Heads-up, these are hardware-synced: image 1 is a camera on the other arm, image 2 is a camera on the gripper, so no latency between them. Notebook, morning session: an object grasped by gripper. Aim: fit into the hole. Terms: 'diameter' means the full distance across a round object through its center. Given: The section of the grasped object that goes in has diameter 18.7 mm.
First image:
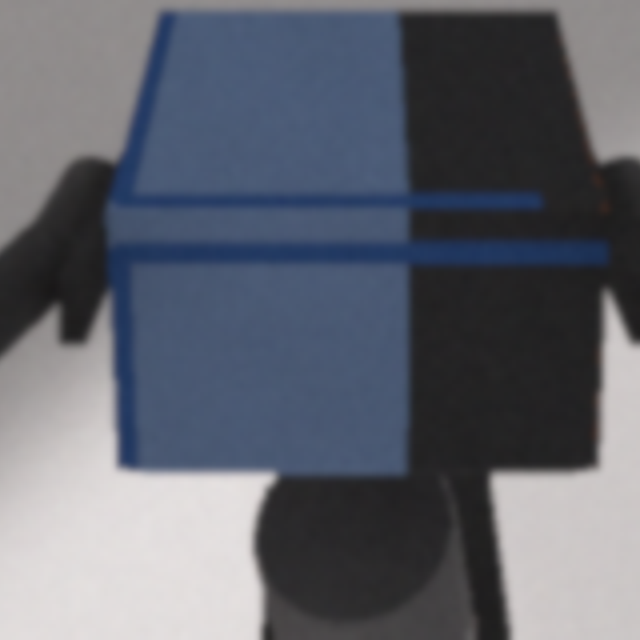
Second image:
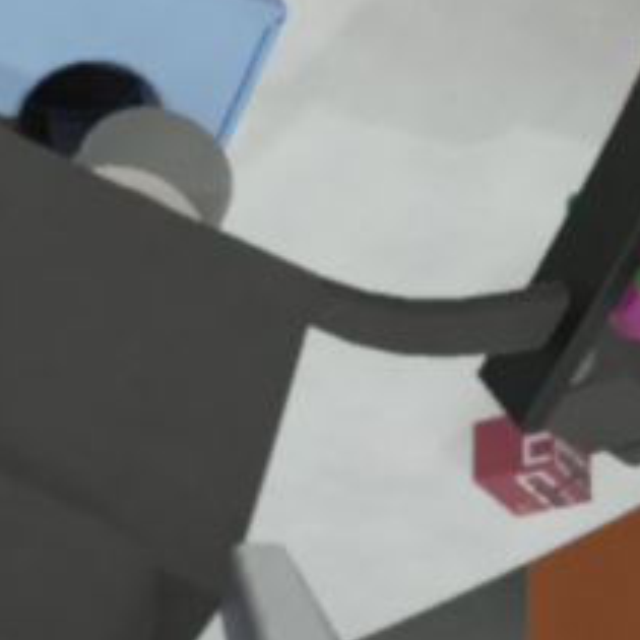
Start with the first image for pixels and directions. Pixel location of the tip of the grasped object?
[353, 523]
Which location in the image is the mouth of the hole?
[388, 353]
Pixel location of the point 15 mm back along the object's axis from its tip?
[372, 613]
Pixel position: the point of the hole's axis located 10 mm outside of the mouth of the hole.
[388, 448]
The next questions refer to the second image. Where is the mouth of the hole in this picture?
[91, 131]
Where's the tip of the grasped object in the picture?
[156, 175]
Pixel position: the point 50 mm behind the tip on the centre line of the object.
[23, 434]
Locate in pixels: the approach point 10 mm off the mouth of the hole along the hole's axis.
[98, 170]
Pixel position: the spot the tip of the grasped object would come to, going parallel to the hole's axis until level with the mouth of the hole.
[143, 122]
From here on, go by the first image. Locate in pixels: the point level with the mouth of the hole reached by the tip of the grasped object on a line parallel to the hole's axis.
[353, 394]
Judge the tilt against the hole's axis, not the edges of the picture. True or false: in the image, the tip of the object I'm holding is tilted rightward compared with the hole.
False
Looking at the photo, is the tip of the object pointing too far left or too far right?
It's pointing too far left.
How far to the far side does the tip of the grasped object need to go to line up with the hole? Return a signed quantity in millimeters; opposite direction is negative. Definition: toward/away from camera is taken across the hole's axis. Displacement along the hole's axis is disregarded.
6
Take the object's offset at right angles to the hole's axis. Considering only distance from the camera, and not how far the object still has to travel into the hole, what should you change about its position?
Move it farther from the camera
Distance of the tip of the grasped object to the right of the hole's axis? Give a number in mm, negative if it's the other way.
-3
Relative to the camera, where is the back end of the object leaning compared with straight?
Away from the camera
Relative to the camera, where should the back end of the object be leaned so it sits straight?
Toward the camera
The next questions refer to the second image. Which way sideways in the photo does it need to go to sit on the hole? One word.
left
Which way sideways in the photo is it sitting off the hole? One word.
right
